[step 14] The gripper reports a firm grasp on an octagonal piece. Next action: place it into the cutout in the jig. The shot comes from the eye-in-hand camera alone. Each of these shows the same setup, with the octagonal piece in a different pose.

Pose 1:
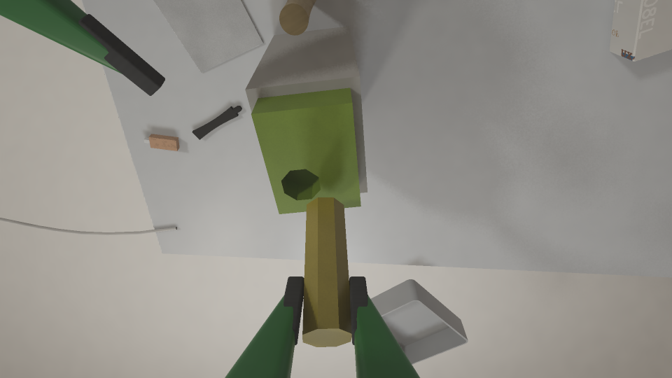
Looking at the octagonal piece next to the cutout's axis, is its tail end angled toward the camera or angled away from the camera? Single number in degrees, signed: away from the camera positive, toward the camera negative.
9
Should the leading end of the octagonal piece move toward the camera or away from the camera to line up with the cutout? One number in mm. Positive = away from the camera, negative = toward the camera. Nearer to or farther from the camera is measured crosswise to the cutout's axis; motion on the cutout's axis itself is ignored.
-7.5
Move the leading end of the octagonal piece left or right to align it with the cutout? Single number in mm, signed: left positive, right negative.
14.1
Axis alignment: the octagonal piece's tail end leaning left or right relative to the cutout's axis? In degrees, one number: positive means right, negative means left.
2
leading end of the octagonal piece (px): x=325, y=209

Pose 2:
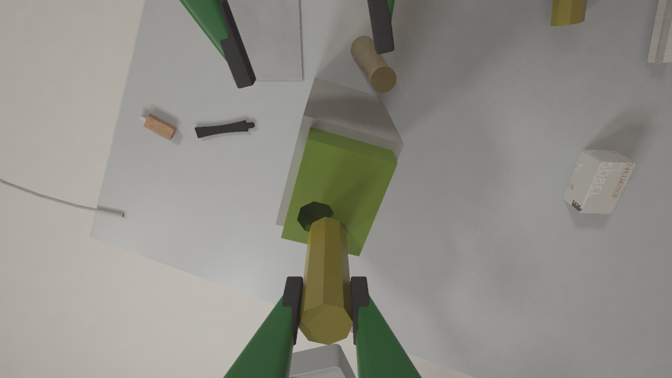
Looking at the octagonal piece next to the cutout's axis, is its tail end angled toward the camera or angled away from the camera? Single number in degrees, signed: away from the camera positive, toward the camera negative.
-4
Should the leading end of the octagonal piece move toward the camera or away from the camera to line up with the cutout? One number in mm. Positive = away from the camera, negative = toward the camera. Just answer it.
-7.8
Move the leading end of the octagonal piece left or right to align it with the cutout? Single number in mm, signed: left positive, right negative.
6.8
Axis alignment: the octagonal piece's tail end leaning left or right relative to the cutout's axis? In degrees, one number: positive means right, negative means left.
1
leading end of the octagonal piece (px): x=327, y=233

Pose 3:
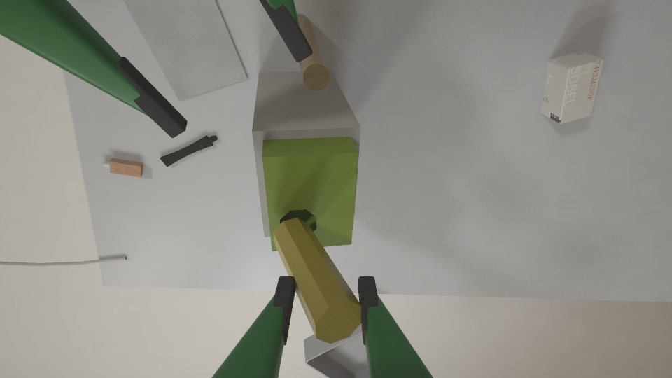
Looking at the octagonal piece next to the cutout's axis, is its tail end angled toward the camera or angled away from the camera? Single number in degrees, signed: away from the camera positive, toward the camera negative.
-8
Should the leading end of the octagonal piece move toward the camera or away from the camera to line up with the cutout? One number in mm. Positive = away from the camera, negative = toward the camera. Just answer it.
-2.2
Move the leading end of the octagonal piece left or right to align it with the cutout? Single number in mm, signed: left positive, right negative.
-4.4
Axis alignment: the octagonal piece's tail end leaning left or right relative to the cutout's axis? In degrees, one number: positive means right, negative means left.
14
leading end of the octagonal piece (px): x=291, y=234

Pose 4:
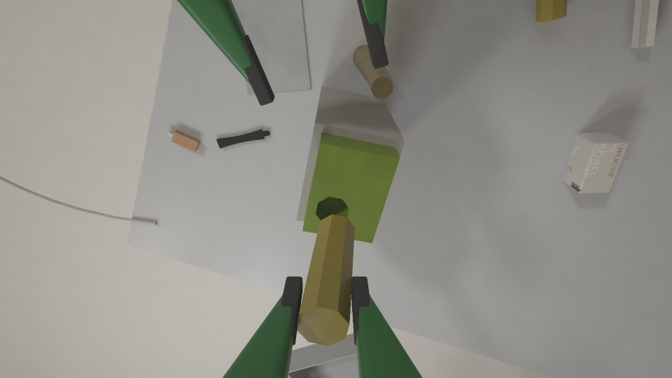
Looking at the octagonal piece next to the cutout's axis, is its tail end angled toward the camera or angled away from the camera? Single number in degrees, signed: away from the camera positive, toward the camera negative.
-1
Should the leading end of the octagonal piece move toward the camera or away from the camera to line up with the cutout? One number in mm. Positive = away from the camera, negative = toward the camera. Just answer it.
5.4
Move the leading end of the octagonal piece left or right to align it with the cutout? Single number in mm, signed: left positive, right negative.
2.4
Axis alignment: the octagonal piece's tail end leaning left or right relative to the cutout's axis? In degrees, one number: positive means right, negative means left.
-5
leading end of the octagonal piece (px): x=336, y=230
